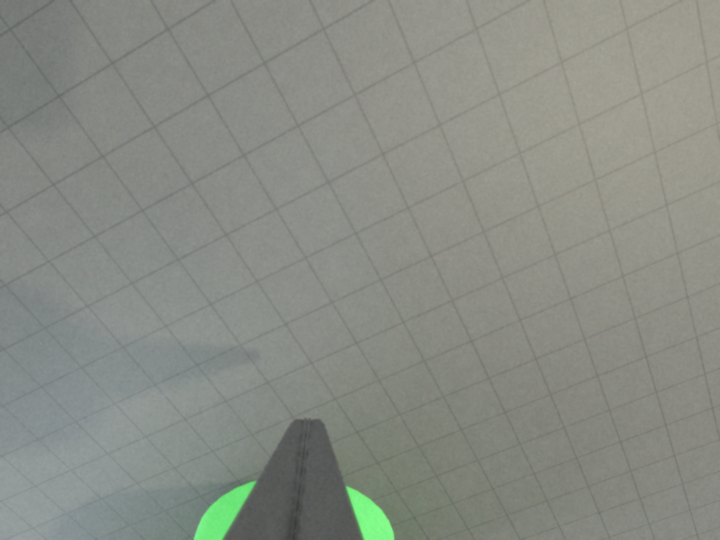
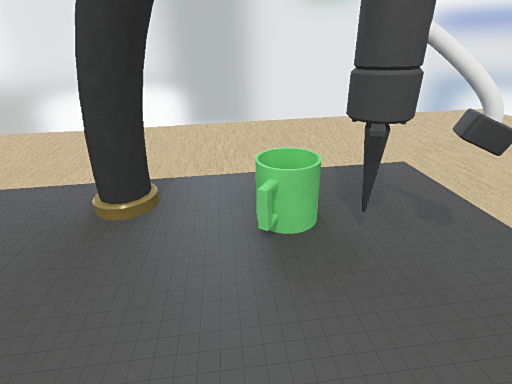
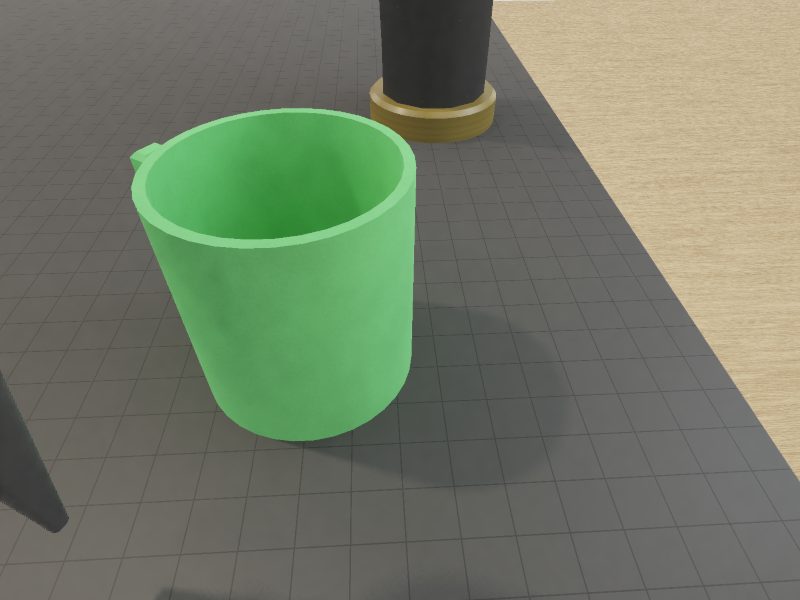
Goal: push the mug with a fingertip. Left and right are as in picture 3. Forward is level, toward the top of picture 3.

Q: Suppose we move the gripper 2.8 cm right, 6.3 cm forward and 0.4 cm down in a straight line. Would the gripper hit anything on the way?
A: Yes
